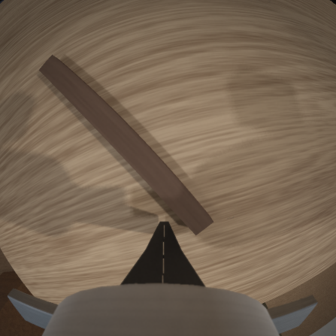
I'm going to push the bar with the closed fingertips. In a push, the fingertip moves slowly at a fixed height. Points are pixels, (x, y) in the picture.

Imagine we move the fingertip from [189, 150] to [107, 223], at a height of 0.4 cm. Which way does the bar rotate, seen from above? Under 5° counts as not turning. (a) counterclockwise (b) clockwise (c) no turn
b
